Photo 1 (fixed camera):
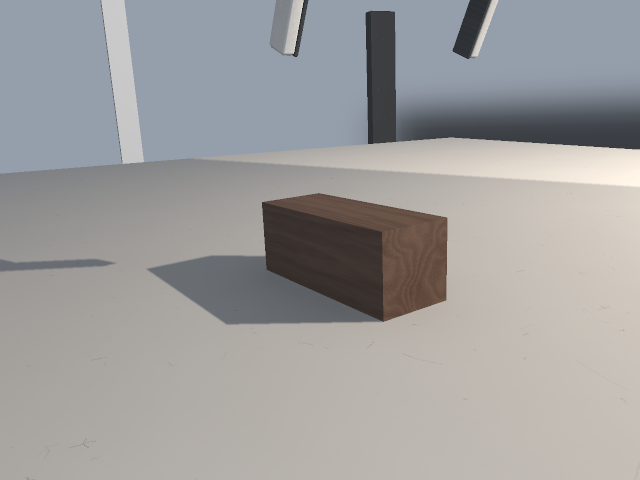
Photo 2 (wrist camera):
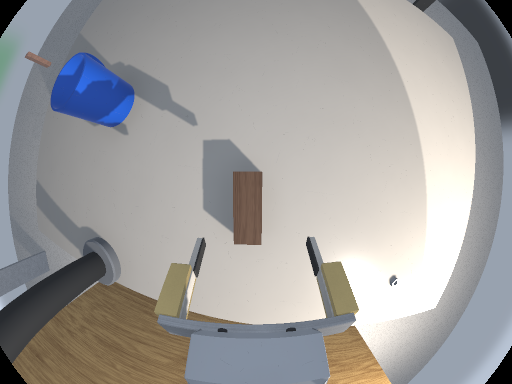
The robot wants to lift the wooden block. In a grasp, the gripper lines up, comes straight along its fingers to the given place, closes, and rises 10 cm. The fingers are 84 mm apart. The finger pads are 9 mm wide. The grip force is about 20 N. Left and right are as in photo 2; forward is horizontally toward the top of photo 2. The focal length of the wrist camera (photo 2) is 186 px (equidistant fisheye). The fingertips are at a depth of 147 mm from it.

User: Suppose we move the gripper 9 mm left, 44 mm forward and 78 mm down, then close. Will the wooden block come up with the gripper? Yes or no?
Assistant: Yes

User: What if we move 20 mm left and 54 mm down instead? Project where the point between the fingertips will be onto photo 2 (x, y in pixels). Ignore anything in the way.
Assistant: (237, 224)
